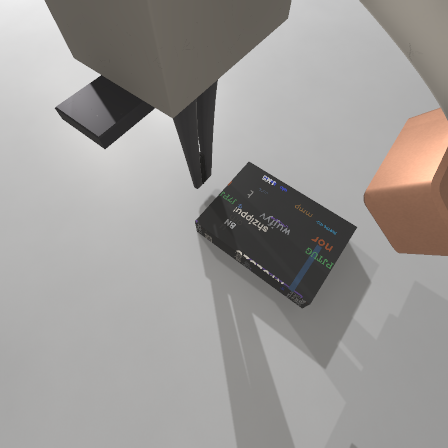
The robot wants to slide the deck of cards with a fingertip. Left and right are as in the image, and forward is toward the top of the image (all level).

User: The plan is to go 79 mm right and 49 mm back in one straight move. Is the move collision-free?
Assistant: No.
